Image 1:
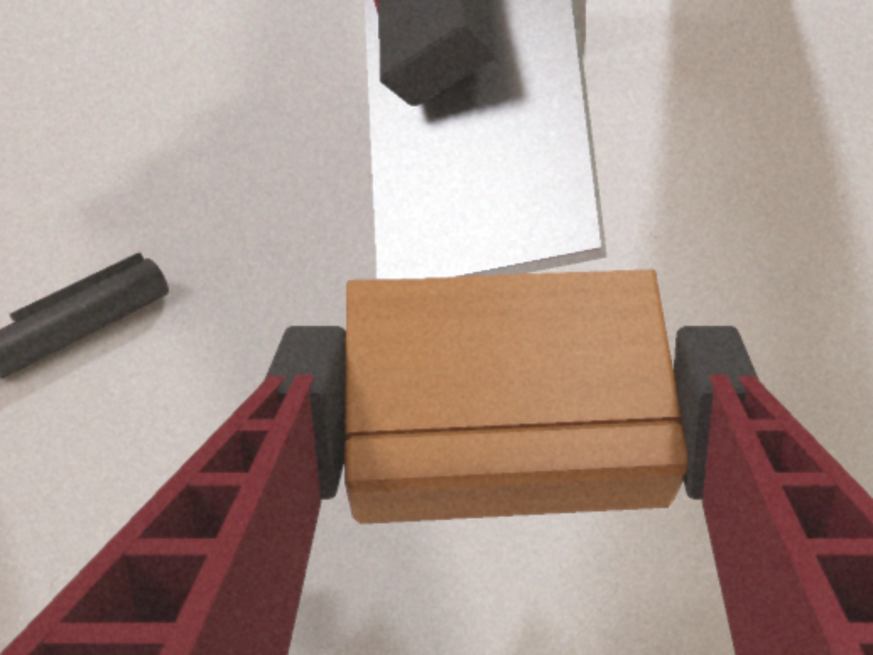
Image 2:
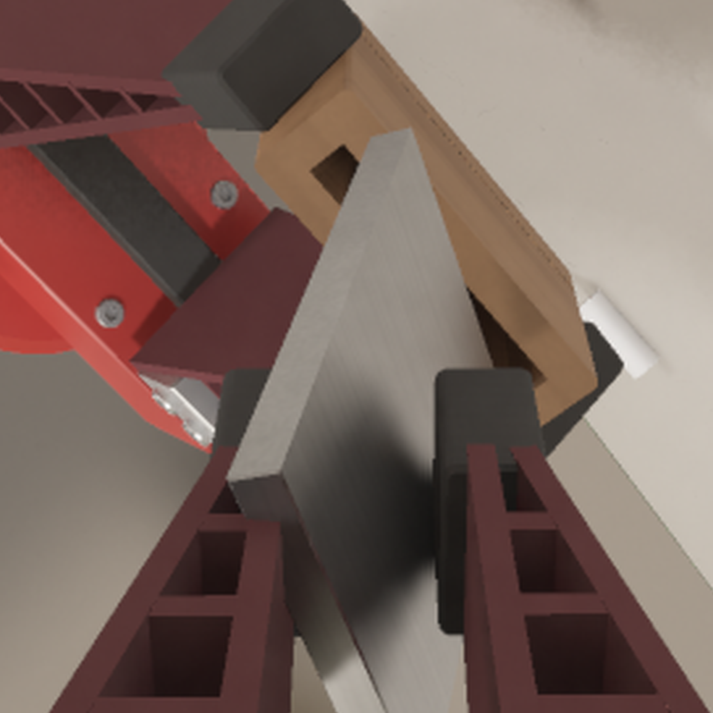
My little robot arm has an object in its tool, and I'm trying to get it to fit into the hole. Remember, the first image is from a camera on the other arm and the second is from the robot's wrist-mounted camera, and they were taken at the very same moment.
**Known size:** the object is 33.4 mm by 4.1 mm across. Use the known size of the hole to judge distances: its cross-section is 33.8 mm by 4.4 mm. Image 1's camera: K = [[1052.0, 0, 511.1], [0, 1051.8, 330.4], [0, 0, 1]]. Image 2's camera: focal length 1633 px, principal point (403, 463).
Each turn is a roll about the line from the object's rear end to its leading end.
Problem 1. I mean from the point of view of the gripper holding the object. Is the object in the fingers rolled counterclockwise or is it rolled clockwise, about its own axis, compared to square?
Counterclockwise

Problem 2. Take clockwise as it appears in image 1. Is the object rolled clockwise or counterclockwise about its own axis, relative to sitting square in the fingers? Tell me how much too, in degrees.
Clockwise, 19°

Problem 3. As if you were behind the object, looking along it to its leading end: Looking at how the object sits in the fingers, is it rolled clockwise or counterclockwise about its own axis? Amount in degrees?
Counterclockwise, 19°
